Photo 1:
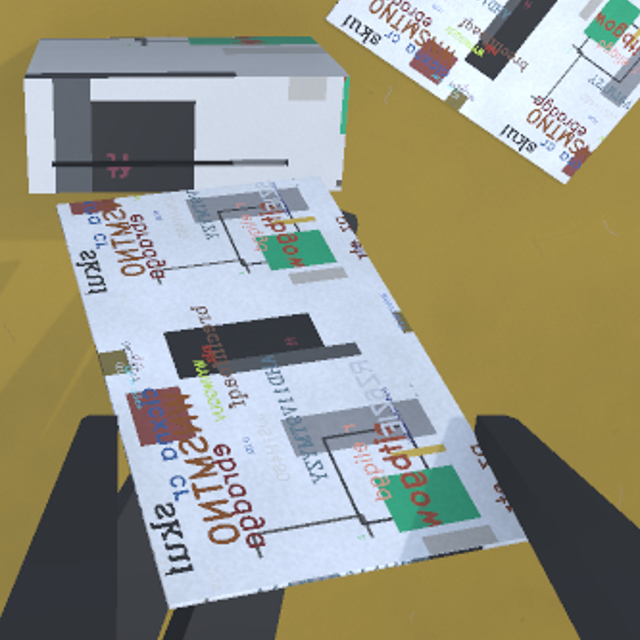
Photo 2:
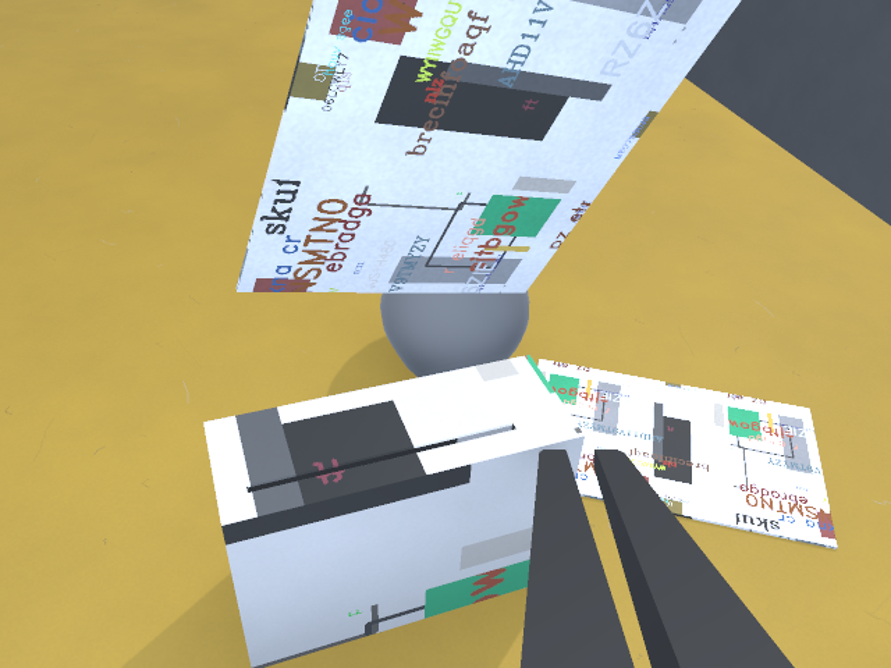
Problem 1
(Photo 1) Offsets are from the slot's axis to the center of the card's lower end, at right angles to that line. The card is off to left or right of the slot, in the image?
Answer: Right
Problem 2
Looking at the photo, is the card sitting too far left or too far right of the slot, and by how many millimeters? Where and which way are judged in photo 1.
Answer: Too far right, 3.4 mm
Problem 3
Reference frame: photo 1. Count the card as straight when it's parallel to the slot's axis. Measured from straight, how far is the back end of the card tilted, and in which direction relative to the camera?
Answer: 22°, away from the camera
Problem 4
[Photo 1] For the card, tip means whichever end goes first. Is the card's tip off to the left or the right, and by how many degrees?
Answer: The left, 9°
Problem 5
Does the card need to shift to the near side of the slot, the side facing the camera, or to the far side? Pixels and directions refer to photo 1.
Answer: far
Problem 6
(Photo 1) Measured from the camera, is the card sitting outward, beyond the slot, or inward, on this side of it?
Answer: Inward
